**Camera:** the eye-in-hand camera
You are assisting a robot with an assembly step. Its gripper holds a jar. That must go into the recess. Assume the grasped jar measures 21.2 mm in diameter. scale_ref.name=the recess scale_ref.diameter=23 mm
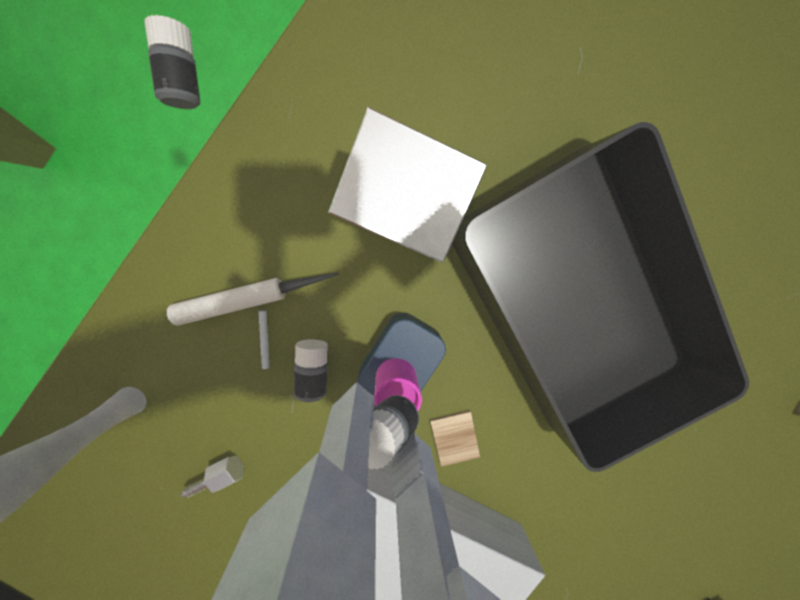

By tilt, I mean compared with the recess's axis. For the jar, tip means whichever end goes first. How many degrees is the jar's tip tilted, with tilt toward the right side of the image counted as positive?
20°
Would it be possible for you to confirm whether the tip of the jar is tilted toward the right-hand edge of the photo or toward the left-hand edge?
It is tilted toward the right-hand edge.
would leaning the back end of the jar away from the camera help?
yes
